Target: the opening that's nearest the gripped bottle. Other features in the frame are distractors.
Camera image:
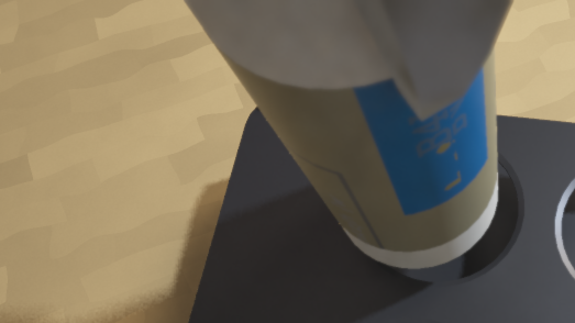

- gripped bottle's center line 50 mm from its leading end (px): (382, 86)
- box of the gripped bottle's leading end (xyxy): [345, 132, 491, 264]
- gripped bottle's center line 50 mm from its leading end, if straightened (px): (382, 86)
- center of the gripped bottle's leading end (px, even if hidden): (418, 195)
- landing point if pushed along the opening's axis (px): (423, 212)

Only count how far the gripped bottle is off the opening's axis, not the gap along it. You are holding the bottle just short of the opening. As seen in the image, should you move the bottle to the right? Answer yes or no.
Yes
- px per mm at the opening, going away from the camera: 2.7
